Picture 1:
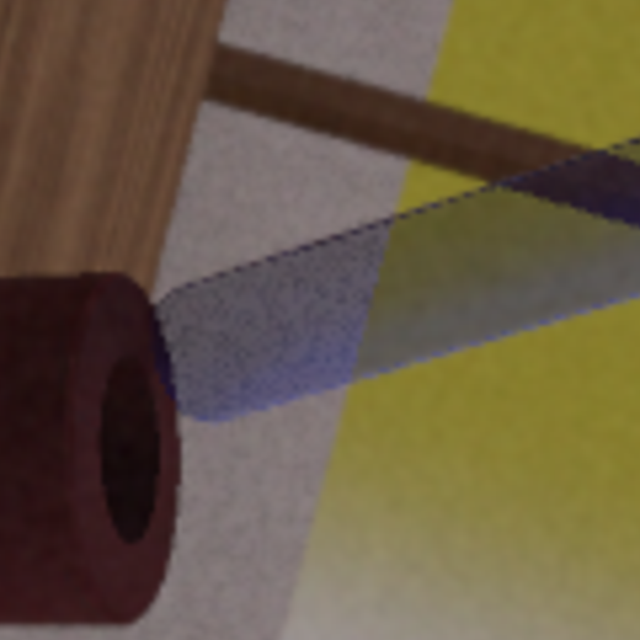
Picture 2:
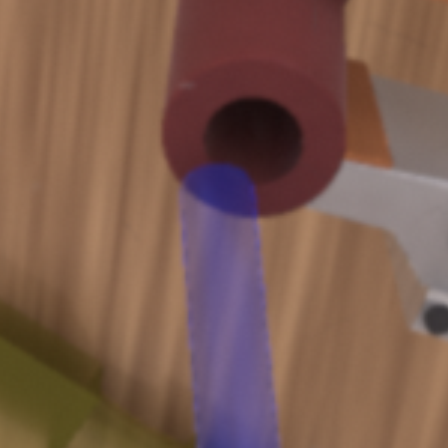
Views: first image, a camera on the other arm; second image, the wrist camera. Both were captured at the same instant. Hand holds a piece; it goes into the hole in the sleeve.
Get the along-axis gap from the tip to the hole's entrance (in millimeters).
3 mm
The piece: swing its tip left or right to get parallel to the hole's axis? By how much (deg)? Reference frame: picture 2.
Right, 7°
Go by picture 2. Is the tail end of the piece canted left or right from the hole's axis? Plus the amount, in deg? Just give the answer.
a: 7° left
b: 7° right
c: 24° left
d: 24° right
b
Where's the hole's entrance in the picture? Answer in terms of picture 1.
x=130, y=448
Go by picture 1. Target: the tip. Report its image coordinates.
x=184, y=359
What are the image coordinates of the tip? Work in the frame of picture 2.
x=216, y=186
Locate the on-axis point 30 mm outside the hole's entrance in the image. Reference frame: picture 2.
x=244, y=306
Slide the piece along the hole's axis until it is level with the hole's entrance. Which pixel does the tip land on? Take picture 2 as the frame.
x=217, y=173
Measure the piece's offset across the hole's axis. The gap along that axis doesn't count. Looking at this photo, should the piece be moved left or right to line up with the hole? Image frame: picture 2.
It should be moved right.
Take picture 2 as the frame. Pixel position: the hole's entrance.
x=253, y=141
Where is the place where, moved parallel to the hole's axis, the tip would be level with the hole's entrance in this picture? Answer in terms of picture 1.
x=142, y=360
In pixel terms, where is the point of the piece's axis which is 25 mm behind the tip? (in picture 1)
x=568, y=239
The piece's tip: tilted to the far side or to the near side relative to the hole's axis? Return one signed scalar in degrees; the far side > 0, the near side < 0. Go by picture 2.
-16
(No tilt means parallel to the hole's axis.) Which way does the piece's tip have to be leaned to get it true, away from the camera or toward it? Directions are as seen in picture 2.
Away
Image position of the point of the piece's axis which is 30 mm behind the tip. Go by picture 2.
x=235, y=410
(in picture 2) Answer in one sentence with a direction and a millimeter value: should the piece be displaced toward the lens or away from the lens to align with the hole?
It should be displaced 5 mm toward the lens.
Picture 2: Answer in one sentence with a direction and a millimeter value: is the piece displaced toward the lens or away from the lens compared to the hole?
It is displaced 5 mm away from the lens.
